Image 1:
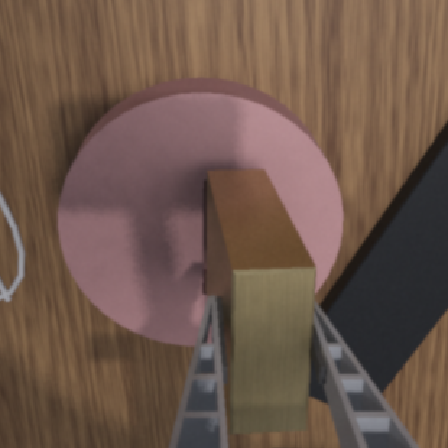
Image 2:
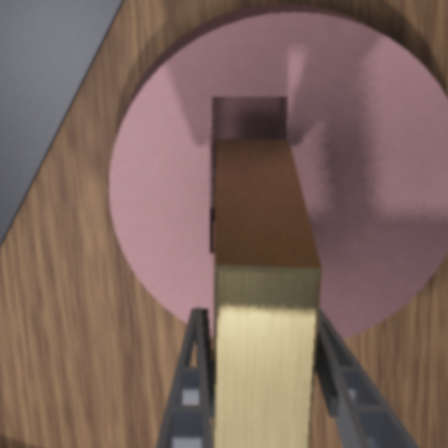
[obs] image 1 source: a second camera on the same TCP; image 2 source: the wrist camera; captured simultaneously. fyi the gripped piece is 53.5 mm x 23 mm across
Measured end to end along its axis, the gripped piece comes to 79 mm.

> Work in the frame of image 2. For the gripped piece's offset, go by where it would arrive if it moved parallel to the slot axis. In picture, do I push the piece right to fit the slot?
Yes
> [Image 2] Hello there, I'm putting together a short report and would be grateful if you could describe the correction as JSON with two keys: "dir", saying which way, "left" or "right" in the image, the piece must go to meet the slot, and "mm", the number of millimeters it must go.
{"dir": "right", "mm": 2.6}
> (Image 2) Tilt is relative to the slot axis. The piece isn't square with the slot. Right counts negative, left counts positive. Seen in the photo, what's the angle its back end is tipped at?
4°
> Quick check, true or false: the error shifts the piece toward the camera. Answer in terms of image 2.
False
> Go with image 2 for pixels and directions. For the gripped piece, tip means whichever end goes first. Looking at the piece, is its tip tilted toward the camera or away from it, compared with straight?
toward
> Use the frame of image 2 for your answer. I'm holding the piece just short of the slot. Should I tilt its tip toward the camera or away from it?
Away from the camera.
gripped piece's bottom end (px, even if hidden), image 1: [234, 230]
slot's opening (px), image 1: [232, 239]
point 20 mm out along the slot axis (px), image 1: [235, 265]
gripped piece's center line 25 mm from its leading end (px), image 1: [243, 260]
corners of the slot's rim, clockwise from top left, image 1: [203, 180], [264, 180], [259, 294], [202, 294]
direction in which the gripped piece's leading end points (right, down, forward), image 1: [-0.06, -0.27, 0.96]
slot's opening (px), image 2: [247, 177]
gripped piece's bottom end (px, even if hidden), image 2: [249, 214]
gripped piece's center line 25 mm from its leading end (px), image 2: [253, 253]
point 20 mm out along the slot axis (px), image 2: [254, 199]
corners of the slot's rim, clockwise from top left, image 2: [211, 96], [288, 96], [282, 253], [209, 253]
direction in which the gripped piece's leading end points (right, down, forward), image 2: [0.06, -0.29, 0.95]
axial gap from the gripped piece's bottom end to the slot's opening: 9.5 mm
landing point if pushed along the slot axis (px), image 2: [246, 203]
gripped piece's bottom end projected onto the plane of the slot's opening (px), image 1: [232, 219]
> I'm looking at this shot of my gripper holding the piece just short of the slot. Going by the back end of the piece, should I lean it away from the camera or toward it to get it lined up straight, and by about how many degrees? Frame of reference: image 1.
Away from the camera, 3°
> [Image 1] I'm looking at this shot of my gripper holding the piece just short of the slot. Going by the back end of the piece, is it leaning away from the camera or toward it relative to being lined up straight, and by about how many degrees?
Toward the camera, 3°
